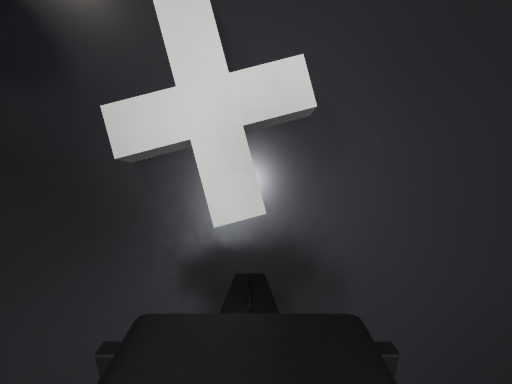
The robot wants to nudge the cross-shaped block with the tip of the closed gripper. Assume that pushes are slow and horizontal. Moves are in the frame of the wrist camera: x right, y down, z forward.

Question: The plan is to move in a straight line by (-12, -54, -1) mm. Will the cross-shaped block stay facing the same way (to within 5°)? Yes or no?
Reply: Yes
